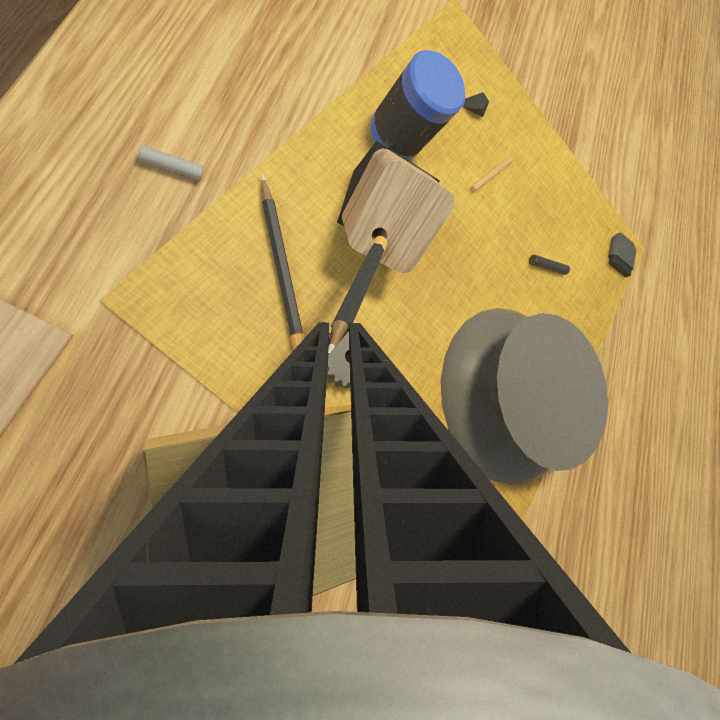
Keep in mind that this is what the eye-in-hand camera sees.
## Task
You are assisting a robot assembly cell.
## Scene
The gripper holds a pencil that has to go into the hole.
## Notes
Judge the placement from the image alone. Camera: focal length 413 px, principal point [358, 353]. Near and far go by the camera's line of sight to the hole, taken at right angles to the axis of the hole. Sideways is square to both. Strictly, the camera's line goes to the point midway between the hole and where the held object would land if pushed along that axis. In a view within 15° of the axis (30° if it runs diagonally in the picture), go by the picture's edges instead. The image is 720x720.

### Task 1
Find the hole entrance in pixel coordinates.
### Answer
[379, 235]
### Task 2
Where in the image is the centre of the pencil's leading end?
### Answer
[380, 242]
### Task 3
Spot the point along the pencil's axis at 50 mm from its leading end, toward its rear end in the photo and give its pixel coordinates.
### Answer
[361, 282]
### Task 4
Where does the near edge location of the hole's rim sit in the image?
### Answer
[376, 228]
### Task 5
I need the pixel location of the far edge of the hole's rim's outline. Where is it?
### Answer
[382, 242]
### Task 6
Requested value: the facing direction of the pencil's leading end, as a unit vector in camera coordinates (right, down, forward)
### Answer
[0.21, -0.57, 0.80]
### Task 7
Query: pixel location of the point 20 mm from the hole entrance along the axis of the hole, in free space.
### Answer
[385, 248]
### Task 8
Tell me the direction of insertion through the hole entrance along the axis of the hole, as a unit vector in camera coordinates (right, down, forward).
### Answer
[-0.12, -0.56, 0.82]
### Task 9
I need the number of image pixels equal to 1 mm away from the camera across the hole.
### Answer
1.8
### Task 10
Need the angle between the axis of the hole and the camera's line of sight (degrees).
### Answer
20.8 deg
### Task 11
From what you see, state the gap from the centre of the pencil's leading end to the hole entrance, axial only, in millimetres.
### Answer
5 mm
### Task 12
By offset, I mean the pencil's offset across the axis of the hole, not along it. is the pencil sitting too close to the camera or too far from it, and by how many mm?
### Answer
too far from the camera, 2 mm
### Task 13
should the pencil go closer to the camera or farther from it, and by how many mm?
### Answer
closer to the camera, 2 mm
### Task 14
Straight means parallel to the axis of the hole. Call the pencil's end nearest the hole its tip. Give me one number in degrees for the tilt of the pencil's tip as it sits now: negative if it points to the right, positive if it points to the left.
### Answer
-17.3°
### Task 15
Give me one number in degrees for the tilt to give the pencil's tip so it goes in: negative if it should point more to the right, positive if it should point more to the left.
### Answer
+17.3°
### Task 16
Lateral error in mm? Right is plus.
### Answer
-1 mm
